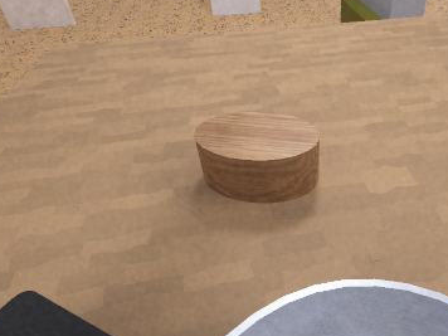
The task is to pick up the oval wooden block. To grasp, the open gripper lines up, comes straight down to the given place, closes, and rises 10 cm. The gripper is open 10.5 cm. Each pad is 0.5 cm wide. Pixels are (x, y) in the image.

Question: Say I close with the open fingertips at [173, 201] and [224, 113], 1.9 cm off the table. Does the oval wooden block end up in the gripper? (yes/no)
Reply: no
